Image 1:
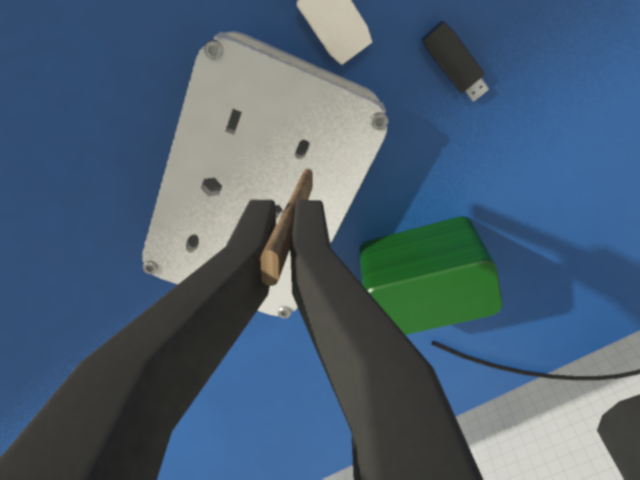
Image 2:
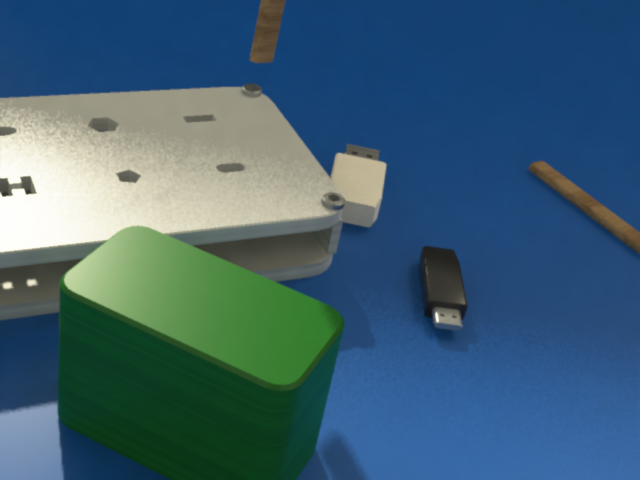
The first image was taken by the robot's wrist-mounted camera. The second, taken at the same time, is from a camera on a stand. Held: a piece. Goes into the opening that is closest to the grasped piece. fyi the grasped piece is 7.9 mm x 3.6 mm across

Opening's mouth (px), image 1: (302, 149)
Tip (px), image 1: (307, 179)
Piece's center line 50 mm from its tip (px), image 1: (285, 231)
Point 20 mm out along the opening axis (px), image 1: (299, 168)
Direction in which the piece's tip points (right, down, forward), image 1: [0.08, -0.35, 0.93]
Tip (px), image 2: (261, 60)
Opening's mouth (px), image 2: (230, 167)
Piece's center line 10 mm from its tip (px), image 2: (268, 25)
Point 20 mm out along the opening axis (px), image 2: (238, 109)
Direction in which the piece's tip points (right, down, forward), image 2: [-0.22, 0.88, 0.42]
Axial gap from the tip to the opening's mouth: 36.5 mm
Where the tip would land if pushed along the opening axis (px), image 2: (245, 170)
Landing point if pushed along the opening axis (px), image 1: (311, 143)

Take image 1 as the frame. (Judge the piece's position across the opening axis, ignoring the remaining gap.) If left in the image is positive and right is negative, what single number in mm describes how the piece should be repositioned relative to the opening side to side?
+3.4 mm

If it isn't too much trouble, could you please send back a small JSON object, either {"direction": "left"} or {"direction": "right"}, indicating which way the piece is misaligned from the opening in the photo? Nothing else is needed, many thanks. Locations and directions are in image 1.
{"direction": "right"}

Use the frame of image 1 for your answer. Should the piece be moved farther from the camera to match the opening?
Yes

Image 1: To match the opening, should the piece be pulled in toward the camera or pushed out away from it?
Pushed out

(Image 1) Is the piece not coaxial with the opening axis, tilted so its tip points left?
No

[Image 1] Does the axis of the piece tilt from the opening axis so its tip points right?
Yes

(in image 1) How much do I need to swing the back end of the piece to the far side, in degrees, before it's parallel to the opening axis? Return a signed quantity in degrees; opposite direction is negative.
9

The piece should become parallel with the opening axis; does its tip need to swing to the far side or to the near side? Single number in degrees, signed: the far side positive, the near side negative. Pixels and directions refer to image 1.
-9

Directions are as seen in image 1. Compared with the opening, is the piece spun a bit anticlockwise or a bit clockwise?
anticlockwise

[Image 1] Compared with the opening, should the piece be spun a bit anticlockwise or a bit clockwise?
clockwise

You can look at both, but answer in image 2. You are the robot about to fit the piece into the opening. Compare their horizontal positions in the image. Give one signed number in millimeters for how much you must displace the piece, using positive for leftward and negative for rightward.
+4.5 mm

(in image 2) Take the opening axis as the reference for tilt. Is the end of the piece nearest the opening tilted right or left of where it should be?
left

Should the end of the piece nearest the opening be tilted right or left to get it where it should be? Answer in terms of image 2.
right
